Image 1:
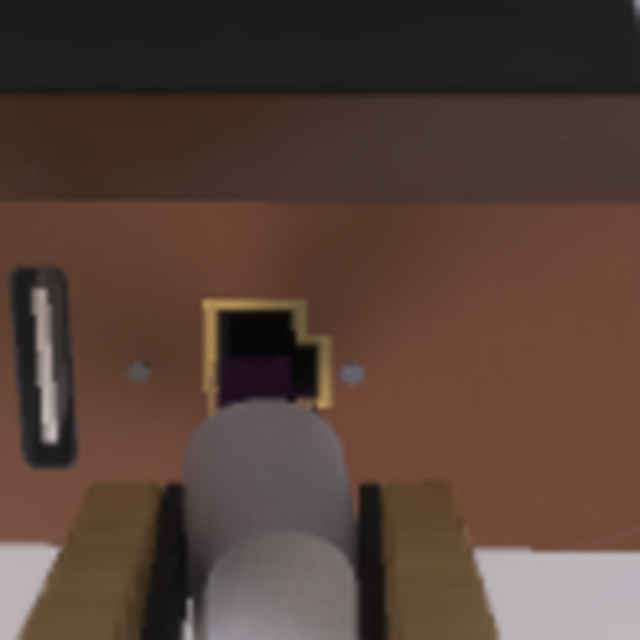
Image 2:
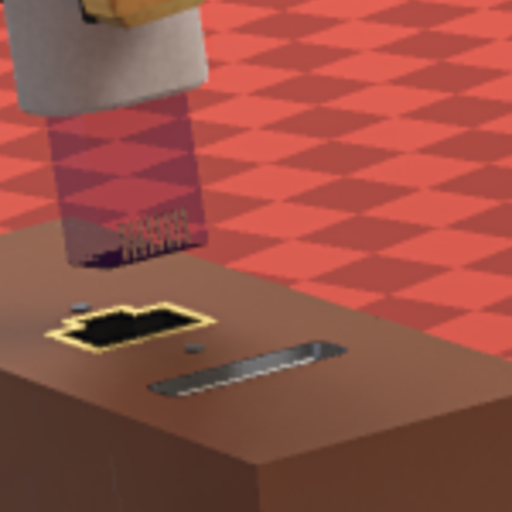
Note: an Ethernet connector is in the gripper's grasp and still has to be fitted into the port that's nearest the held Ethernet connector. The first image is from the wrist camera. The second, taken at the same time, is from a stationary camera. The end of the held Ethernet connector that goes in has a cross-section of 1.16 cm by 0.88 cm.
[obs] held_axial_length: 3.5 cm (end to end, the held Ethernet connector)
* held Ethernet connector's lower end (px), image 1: [250, 418]
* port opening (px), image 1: [256, 371]
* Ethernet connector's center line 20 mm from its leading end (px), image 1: [267, 528]
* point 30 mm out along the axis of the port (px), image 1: [234, 535]
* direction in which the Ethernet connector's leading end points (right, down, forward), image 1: [-0.08, -0.48, 0.87]
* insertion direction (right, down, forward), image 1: [0.05, -0.49, 0.87]
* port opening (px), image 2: [131, 328]
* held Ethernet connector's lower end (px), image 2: [138, 255]
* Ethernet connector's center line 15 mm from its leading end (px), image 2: [114, 97]
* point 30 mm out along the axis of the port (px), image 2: [106, 16]
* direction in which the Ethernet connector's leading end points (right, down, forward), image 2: [0.16, 0.98, 0.08]
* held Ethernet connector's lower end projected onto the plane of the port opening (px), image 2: [144, 325]
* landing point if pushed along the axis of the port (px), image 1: [254, 384]
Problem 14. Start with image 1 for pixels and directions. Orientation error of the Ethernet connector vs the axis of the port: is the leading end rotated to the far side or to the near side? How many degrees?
far side, 1 degree
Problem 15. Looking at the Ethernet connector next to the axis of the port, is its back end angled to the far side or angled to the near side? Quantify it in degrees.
near side, 1 degree
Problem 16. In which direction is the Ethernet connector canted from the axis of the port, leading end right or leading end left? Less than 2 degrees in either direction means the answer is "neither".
left
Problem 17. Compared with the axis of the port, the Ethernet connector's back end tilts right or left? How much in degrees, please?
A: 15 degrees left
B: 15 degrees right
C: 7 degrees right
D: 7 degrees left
C
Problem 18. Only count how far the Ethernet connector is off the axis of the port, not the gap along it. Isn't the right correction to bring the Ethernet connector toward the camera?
Yes
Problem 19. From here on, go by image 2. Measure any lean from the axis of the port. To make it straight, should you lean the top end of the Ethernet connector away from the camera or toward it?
toward
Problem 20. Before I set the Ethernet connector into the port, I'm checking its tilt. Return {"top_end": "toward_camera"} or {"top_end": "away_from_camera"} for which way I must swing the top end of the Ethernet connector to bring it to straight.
{"top_end": "toward_camera"}
